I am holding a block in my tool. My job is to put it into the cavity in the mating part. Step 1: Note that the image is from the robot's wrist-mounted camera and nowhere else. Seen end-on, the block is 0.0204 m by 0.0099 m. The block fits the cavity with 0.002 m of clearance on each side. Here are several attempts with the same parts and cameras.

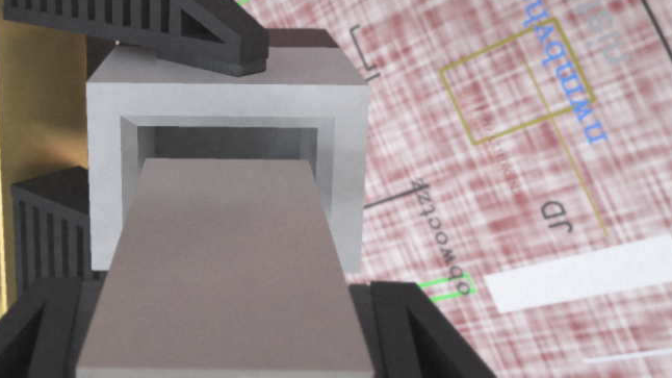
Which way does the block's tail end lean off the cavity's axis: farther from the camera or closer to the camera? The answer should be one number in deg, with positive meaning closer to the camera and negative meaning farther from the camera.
0.0
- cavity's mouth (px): [226, 180]
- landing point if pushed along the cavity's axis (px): [226, 180]

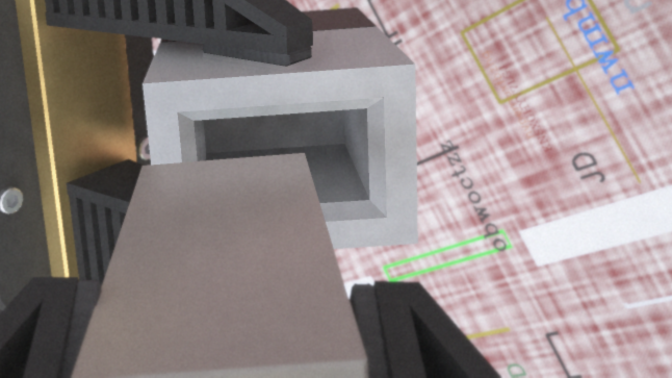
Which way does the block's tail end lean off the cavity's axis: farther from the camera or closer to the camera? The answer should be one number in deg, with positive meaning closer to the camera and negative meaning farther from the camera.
1.9
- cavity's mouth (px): [283, 165]
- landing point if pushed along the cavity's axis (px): [226, 166]

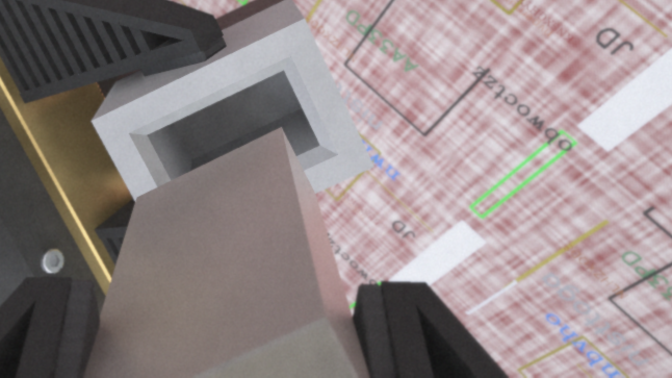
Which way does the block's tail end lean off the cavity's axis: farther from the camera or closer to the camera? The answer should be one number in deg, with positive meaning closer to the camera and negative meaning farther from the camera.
0.0
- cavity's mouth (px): [233, 144]
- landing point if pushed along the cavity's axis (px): [226, 137]

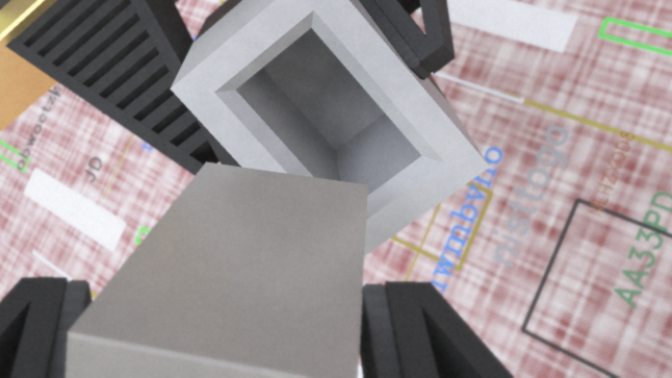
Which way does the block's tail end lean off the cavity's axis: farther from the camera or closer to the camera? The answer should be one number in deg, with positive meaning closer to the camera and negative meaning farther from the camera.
7.2
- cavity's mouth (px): [329, 127]
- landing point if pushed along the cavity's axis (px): [282, 171]
